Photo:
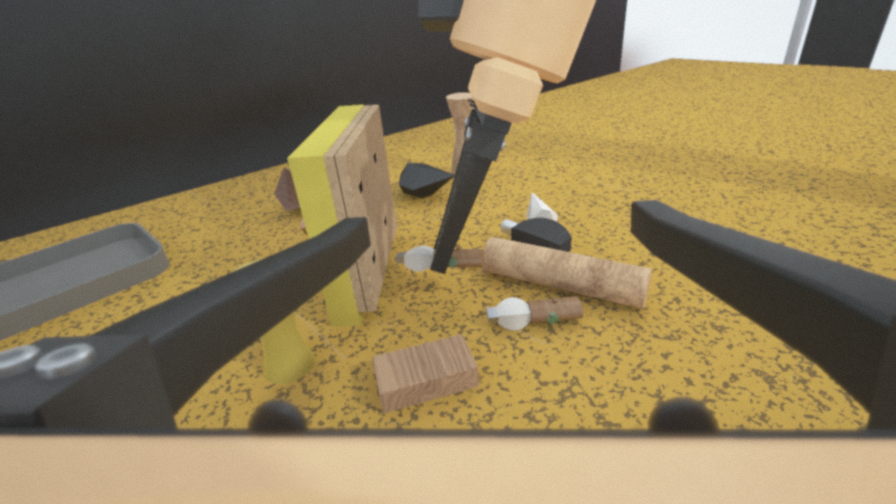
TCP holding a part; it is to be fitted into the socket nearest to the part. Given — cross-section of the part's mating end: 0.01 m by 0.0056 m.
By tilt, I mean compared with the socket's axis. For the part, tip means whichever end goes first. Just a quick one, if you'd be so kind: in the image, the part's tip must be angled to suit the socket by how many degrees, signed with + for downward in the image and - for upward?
+3°
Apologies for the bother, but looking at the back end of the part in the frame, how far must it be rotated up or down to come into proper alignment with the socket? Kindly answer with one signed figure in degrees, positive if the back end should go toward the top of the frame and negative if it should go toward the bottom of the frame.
+3°
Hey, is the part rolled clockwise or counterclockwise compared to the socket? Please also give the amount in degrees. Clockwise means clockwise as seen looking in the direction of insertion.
Can't tell exactly from this view: probably between 19° clockwise and 13° counterclockwise. A closer look or another angle would help.
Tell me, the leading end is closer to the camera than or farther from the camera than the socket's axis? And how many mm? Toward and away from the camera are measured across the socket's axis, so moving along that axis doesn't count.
Can't tell exactly from this view: somewhere between 1.0 mm closer and 12.0 mm farther. A closer look or another angle would help.
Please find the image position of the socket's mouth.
[374, 258]
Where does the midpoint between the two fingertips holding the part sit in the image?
[438, 261]
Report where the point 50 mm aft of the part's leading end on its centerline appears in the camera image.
[470, 258]
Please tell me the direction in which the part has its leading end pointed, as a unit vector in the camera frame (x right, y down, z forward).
[-0.98, 0.01, 0.19]
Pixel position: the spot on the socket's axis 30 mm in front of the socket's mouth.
[419, 255]
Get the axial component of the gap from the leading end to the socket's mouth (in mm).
13.6 mm
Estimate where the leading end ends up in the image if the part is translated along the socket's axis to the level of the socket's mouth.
[377, 259]
